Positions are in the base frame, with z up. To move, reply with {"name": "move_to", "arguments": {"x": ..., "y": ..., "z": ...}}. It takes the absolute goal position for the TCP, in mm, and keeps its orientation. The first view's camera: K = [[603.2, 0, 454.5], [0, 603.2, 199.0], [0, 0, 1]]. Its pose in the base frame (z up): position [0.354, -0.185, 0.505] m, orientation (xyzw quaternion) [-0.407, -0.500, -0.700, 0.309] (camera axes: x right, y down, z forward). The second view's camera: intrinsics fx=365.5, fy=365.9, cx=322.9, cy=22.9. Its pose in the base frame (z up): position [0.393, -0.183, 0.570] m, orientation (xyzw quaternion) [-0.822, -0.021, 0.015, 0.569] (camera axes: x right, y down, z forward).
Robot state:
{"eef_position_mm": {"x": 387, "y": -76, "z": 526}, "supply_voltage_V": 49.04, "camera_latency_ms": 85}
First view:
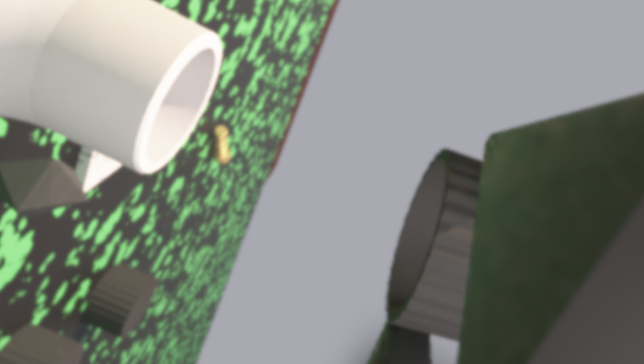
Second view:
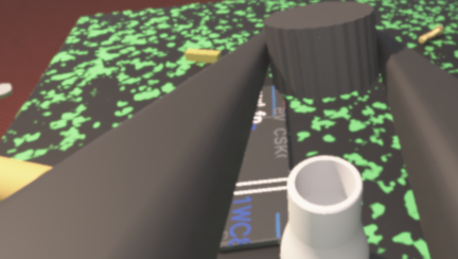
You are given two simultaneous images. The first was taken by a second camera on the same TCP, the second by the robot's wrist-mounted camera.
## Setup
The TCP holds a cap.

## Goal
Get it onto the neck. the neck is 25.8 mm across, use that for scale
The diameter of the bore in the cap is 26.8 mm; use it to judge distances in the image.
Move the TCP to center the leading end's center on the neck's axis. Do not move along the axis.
{"name": "move_to", "arguments": {"x": 387, "y": -71, "z": 526}}
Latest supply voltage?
49.04 V
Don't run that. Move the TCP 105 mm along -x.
{"name": "move_to", "arguments": {"x": 282, "y": -76, "z": 526}}
